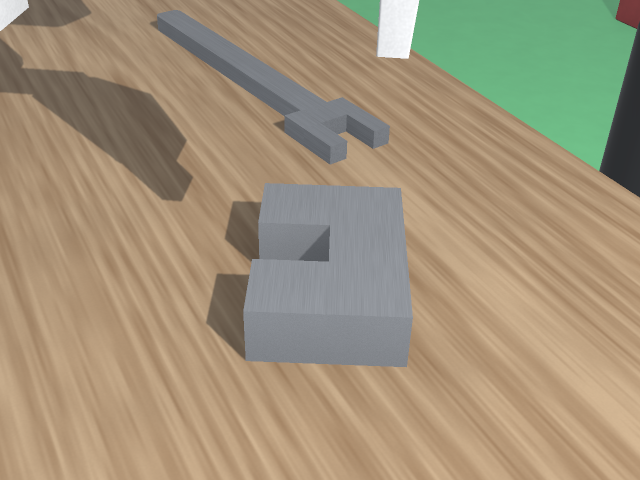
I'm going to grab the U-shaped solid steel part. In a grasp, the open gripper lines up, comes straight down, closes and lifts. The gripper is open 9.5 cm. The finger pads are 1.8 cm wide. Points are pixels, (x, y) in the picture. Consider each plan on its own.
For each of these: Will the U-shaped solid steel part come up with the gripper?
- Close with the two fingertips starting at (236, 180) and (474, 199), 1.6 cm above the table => No.
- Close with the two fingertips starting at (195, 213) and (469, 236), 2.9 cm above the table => No.
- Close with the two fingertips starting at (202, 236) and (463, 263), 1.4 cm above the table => Yes.
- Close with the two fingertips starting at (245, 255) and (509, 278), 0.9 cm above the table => Yes.
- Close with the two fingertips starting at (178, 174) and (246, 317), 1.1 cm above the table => No.
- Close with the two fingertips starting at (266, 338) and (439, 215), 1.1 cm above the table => No.
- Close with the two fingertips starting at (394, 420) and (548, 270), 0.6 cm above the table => No.
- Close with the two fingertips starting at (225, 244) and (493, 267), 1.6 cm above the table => Yes.
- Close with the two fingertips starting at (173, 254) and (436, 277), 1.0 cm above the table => Yes.
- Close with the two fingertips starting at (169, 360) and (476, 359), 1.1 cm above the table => No.
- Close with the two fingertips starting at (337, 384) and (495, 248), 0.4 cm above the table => No.
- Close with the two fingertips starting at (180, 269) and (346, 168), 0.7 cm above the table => No.
